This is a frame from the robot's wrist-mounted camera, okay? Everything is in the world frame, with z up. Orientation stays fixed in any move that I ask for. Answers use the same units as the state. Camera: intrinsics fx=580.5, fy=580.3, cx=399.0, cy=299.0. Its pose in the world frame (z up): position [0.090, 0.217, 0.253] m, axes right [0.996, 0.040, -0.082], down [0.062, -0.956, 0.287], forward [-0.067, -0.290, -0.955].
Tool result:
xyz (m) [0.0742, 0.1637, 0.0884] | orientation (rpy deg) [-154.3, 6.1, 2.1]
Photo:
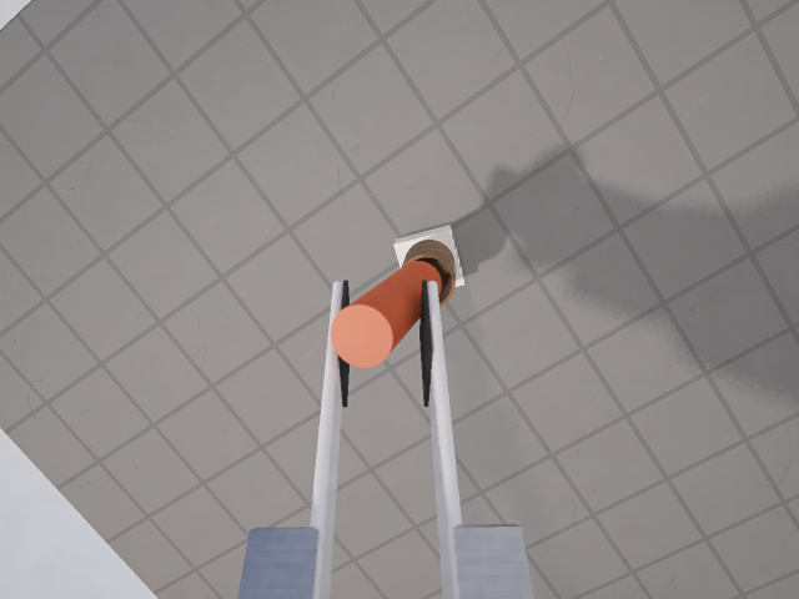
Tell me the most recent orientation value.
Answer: [-154.3, 6.1, 2.1]
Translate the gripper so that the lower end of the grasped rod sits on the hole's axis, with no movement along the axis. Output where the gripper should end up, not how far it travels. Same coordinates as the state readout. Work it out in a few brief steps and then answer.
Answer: Now at [0.0742, 0.1637, 0.0884]
Move by [0.0023, -0.0040, 0.0000]
x: 0.0742 + 0.0023 = 0.0765
y: 0.1637 - 0.0040 = 0.1597
z: 0.0884 + 0.0000 = 0.0884
=> [0.0765, 0.1597, 0.0884]
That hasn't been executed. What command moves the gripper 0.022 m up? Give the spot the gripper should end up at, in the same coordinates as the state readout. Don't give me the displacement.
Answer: [0.0742, 0.1637, 0.1104]
